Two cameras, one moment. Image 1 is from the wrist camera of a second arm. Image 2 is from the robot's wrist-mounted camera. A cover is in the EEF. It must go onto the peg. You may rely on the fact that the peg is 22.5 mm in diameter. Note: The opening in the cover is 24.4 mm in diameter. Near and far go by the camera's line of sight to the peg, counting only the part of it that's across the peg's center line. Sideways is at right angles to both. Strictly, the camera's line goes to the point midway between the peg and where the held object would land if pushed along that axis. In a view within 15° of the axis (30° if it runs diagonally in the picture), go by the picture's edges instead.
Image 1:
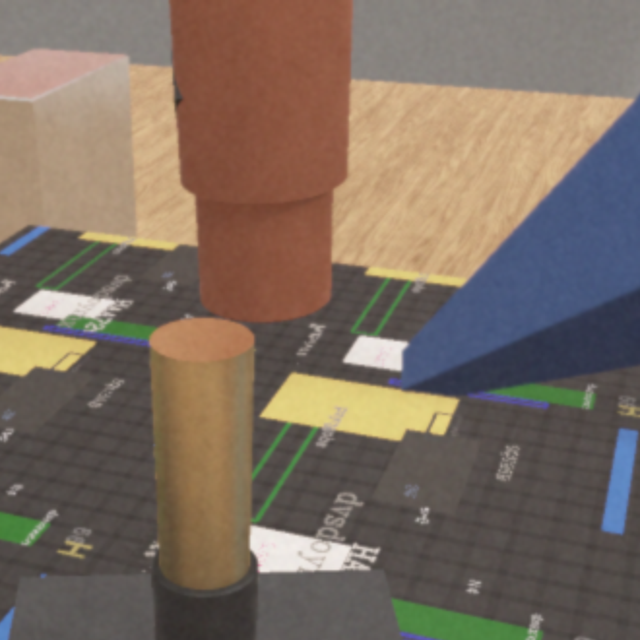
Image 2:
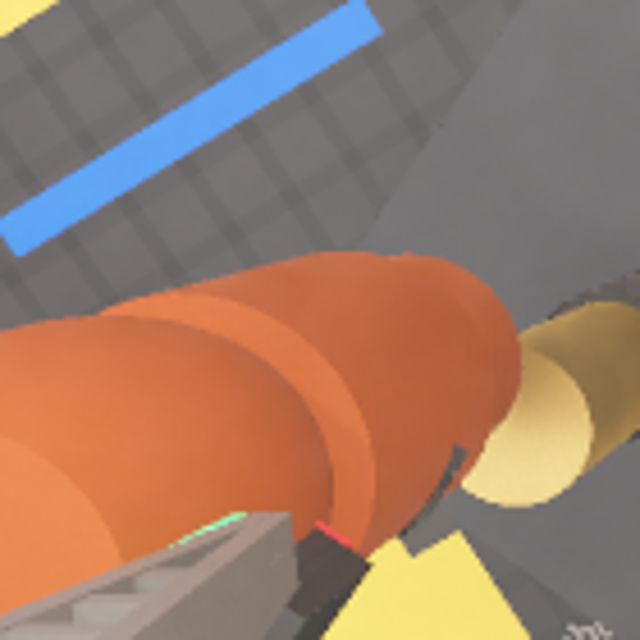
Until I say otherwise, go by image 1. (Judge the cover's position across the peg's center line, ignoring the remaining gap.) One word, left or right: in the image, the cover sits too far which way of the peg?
right
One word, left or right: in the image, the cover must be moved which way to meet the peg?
left
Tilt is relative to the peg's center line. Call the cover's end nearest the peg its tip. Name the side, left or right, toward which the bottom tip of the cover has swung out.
right
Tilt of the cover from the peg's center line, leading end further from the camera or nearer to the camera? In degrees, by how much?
Further, 1°
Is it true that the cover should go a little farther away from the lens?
Yes
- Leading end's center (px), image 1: (265, 296)
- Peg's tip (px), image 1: (201, 338)
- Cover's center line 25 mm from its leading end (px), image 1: (263, 171)
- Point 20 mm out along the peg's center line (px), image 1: (200, 247)
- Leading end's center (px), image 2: (419, 357)
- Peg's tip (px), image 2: (510, 426)
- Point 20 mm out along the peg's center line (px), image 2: (464, 454)
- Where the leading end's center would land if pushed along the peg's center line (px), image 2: (447, 346)
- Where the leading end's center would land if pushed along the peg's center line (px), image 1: (264, 345)
